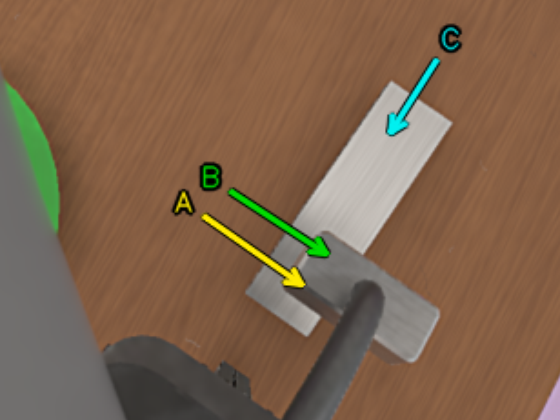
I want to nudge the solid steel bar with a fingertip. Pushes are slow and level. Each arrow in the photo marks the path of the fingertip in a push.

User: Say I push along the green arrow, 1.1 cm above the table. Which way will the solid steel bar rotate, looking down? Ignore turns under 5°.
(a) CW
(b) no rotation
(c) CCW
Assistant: c
